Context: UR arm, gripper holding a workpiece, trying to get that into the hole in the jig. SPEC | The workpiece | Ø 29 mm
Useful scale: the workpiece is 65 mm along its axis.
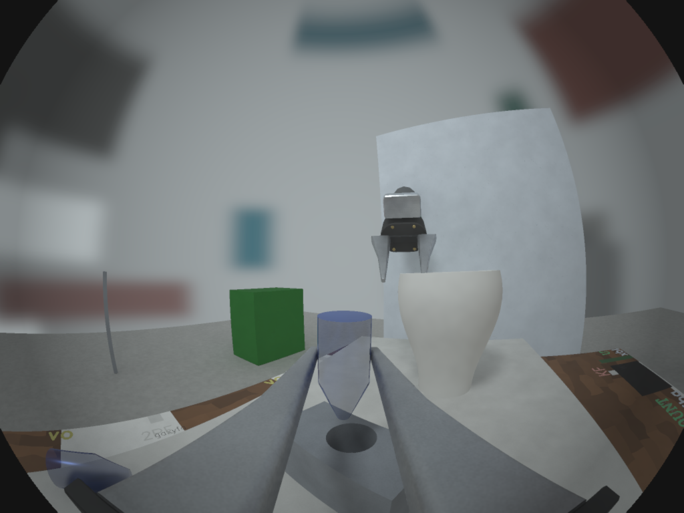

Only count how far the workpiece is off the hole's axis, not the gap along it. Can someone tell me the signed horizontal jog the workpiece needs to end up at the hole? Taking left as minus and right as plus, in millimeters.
+4.8 mm
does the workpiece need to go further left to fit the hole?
no
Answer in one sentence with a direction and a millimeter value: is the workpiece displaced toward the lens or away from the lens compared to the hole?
It is displaced 3.5 mm away from the lens.
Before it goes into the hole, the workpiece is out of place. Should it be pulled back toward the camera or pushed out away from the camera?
Pulled back
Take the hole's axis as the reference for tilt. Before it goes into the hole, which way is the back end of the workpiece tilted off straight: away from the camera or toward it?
The back end is tilted 1.9° toward the camera.
